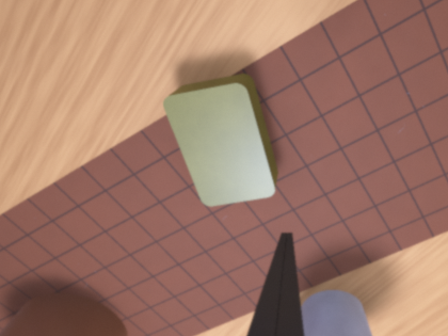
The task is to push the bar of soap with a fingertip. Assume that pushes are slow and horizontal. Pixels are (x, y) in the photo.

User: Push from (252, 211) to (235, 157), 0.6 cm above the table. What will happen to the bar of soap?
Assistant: It slides along with almost no turn.
